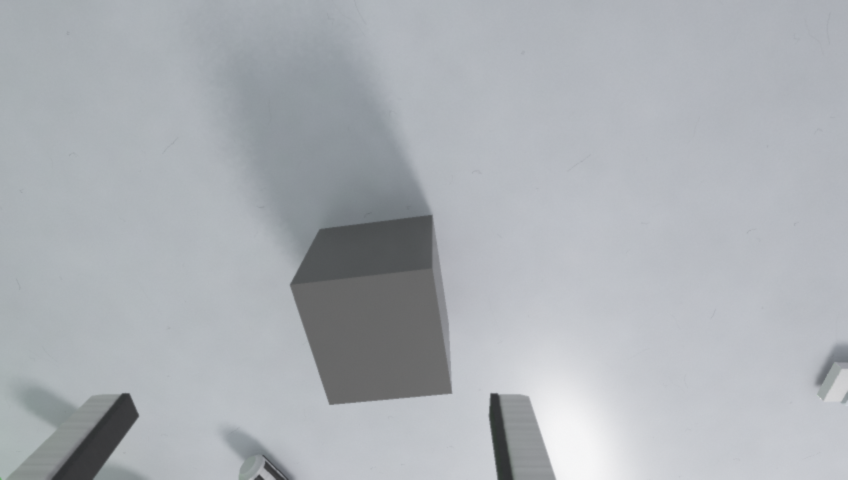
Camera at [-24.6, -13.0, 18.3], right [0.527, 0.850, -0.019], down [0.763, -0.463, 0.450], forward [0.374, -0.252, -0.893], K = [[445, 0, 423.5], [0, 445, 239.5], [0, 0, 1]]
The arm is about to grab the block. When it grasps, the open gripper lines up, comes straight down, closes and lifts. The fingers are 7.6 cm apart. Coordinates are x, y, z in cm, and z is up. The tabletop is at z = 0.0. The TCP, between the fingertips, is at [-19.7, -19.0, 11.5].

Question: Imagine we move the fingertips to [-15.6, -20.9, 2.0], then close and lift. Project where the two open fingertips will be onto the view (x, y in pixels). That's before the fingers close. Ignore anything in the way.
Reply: [302, 312] and [471, 311]

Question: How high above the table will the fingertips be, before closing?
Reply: 2.0 cm

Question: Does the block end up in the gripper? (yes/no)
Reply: yes

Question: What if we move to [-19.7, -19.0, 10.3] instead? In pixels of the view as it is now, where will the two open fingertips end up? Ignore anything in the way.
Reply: [165, 364] and [483, 364]

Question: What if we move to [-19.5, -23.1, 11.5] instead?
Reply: [24, 471] and [339, 472]

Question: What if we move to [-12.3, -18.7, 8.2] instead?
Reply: [366, 461] and [590, 462]

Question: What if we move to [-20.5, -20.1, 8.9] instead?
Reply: [141, 323] and [426, 322]

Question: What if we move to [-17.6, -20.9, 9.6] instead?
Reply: [188, 424] and [458, 424]

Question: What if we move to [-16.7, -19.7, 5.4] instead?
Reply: [284, 334] and [492, 333]
